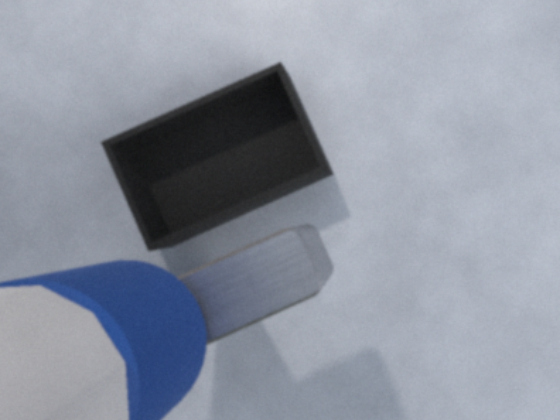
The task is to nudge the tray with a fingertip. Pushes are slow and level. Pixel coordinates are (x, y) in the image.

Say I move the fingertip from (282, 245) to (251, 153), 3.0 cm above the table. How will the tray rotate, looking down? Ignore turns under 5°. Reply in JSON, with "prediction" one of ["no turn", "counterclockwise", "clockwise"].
{"prediction": "counterclockwise"}
